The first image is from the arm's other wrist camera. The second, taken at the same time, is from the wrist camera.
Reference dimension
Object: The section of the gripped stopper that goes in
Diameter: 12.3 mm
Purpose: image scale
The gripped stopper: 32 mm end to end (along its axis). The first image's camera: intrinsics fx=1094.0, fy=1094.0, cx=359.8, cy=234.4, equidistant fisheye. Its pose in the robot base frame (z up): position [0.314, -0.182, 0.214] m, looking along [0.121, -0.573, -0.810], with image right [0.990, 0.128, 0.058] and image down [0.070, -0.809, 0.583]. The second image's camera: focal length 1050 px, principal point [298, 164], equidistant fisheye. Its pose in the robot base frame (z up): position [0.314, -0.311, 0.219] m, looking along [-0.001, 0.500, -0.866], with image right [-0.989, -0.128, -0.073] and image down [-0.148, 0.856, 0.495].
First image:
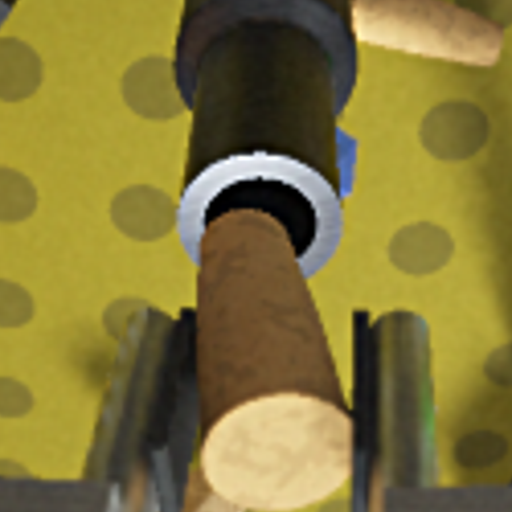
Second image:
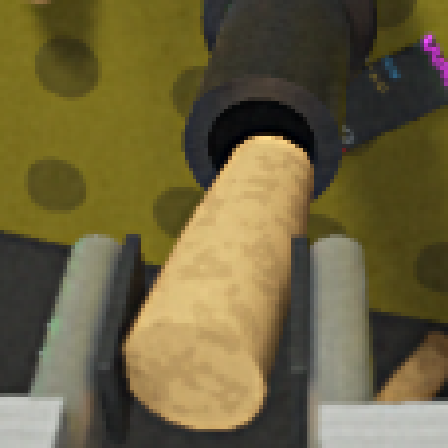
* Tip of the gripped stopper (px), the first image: [243, 248]
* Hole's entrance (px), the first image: [260, 225]
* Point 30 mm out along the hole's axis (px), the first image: [255, 418]
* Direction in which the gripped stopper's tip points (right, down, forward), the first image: [-0.18, -0.52, 0.84]
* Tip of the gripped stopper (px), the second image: [271, 173]
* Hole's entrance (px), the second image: [261, 147]
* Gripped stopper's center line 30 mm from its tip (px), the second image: [198, 359]
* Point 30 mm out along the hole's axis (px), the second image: [227, 306]
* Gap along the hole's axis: 5 mm
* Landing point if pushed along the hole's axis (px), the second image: [276, 152]
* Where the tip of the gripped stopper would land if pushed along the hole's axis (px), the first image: [245, 221]
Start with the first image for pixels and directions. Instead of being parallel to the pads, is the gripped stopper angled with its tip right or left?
Left
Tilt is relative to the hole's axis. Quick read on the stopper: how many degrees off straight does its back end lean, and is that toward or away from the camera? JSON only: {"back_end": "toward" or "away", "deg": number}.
{"back_end": "toward", "deg": 5}
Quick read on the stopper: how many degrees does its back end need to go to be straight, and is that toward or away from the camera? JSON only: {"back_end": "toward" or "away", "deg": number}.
{"back_end": "away", "deg": 5}
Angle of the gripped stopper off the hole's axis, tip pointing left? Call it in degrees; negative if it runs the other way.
+7
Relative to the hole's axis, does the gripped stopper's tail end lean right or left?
Right
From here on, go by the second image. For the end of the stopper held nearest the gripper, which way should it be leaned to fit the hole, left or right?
right
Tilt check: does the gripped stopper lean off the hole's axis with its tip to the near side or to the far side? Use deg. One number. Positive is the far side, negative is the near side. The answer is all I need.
-5
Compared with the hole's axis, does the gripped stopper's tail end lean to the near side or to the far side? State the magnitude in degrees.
Far side, 5°
